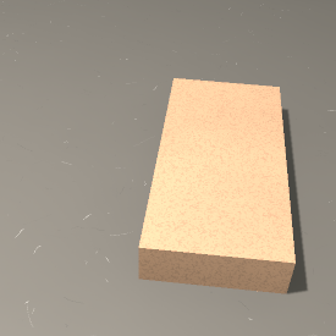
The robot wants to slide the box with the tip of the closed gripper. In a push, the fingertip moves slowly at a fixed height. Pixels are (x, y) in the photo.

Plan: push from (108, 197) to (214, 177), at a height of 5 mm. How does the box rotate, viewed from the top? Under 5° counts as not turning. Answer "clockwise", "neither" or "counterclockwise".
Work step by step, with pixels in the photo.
In the photo, it goes mostly right.
The center of mass is at (220, 167). Projected to the push's height, it's at (219, 175).
The push's line passes through the center of mass.
Pushing right, through the center of mass, slides it with almost no turn.
Answer: neither
